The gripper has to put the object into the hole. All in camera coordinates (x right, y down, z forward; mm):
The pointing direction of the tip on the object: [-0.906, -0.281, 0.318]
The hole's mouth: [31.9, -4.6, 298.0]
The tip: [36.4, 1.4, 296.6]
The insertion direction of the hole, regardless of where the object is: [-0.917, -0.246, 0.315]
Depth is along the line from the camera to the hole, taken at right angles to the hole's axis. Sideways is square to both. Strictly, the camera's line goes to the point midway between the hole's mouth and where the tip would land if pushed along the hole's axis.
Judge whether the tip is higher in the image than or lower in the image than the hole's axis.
Lower
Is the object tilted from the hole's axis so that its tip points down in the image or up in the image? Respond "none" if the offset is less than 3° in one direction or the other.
none
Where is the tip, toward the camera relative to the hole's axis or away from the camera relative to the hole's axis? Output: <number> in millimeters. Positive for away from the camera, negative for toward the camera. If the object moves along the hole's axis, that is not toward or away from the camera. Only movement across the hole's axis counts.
0
